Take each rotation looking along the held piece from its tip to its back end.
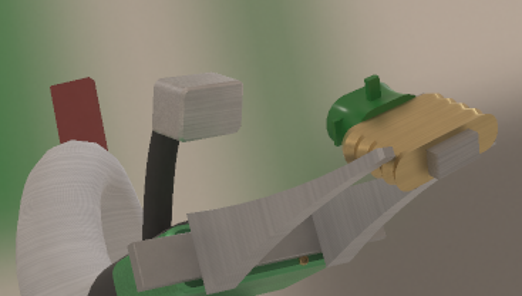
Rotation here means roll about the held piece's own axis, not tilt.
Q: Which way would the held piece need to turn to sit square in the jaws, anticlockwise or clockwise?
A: clockwise
